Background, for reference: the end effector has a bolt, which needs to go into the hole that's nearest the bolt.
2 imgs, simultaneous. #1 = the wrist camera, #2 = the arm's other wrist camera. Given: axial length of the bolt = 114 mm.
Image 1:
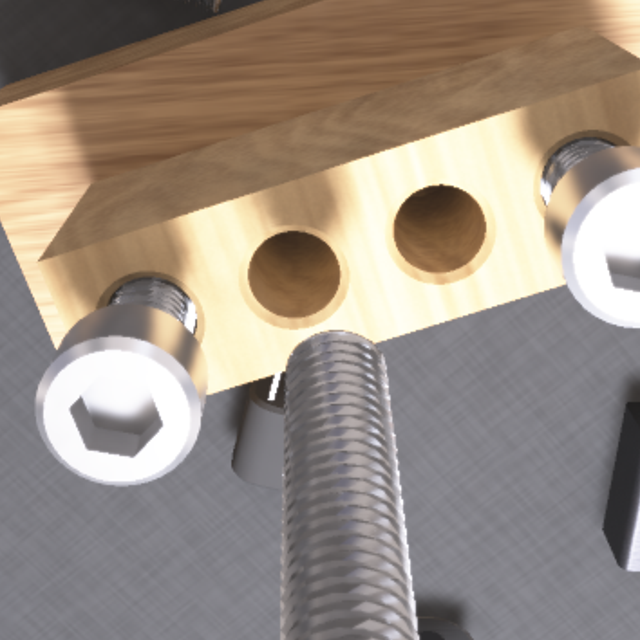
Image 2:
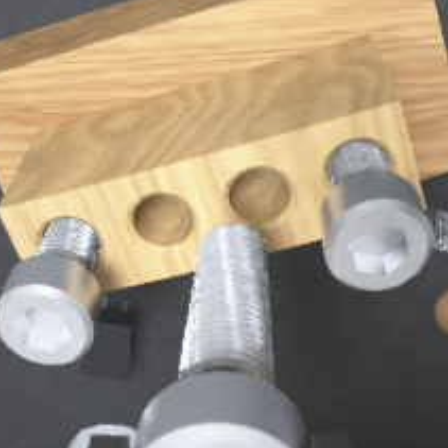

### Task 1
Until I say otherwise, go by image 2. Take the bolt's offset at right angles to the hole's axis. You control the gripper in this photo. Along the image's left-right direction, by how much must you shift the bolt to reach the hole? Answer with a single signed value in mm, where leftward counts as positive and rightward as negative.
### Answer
-8 mm

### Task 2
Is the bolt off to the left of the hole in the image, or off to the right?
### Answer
It's off to the left.

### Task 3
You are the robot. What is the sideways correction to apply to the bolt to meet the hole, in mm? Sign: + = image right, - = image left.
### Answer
+8 mm

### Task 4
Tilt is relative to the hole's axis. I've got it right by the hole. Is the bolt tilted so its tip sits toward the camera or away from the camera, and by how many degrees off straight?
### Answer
Tip away from the camera, 11°

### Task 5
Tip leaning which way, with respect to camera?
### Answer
Away from the camera.

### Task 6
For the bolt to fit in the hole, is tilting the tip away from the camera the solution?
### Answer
No

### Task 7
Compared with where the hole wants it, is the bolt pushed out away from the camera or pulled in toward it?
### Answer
Pulled in

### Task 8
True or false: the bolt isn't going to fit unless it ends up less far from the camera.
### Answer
False
